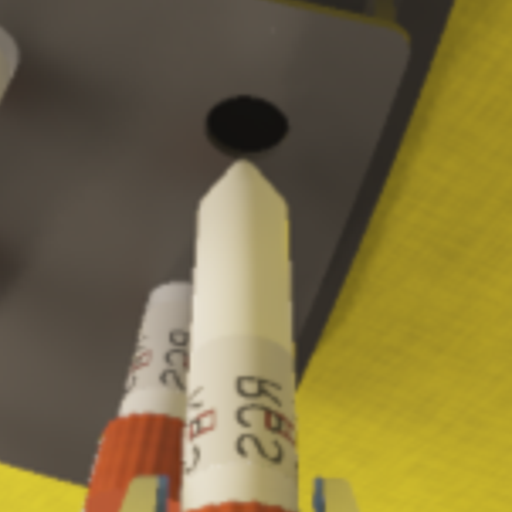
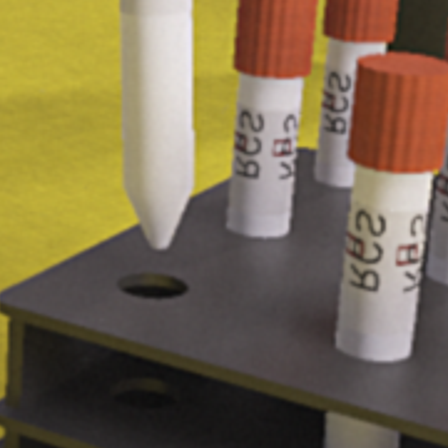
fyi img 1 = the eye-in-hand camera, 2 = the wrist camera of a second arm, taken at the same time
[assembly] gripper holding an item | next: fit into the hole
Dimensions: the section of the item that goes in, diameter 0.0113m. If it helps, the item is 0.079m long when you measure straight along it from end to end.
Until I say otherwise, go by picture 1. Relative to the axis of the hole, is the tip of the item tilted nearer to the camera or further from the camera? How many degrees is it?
0°
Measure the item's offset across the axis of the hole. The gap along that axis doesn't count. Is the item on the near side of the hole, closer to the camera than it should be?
No
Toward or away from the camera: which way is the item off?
Away from the camera
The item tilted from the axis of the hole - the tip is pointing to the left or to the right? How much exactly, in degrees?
left, 5°
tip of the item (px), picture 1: (243, 168)
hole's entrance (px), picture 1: (246, 128)
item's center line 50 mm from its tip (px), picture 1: (241, 434)
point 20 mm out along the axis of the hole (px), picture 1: (232, 213)
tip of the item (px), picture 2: (159, 245)
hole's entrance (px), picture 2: (152, 285)
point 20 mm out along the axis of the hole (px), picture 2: (160, 169)
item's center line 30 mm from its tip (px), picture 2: (156, 67)
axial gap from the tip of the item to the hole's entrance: 6.1 mm
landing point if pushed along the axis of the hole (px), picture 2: (156, 280)
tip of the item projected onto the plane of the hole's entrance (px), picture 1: (247, 144)
